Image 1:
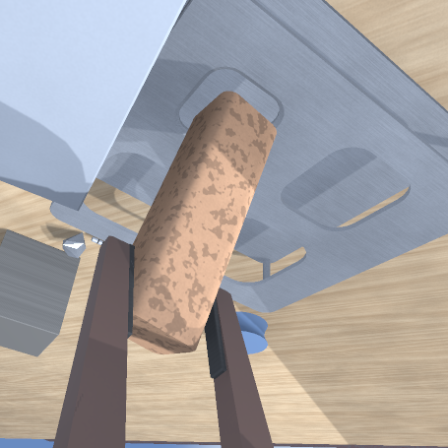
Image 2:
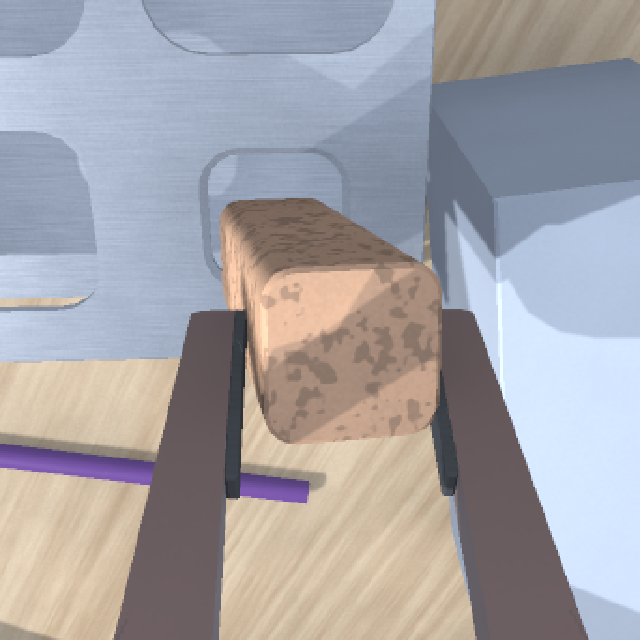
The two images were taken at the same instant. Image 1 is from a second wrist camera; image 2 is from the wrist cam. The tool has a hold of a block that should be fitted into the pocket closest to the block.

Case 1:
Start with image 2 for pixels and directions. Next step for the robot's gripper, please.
Swing the block's back end 8° left and 13° away from the camera, pivoting on its tip. Shift the block 4.5 mm toward the camera. Then push it straight in.
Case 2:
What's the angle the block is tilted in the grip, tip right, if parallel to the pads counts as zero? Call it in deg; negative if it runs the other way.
-8
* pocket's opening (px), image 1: (227, 116)
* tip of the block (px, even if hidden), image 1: (234, 126)
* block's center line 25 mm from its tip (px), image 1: (211, 177)
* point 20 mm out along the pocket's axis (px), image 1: (224, 153)
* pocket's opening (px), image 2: (276, 221)
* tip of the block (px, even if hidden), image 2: (275, 253)
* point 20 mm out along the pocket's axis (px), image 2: (274, 252)
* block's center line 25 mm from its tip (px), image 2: (291, 273)
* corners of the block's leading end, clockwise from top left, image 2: (221, 203), (325, 200), (326, 300), (226, 306)
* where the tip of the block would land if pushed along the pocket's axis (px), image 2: (276, 239)
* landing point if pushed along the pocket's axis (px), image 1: (235, 109)
